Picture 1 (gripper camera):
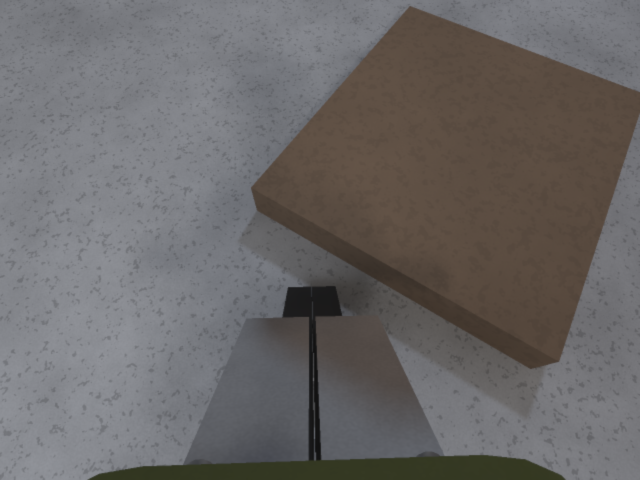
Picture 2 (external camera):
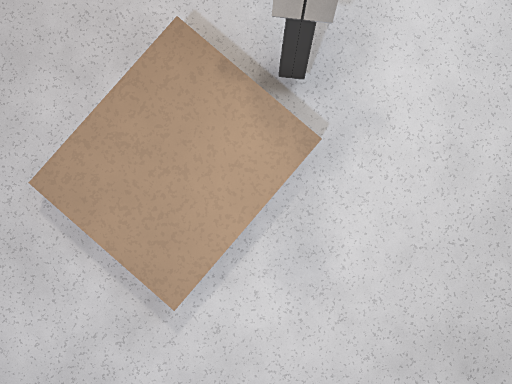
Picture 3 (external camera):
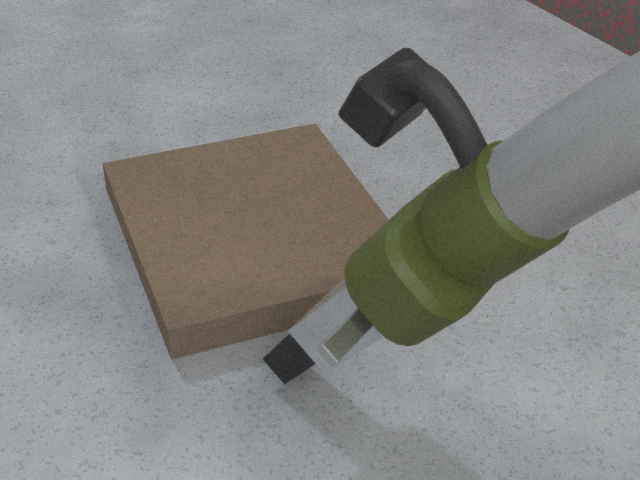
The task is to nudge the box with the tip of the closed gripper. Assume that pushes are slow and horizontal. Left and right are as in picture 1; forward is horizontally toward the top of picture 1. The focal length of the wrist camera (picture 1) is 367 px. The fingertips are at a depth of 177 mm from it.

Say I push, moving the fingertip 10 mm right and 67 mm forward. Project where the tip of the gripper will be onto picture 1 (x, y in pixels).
[330, 189]

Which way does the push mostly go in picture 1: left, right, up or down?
up

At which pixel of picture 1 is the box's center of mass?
[457, 150]

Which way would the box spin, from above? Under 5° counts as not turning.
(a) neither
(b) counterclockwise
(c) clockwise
c
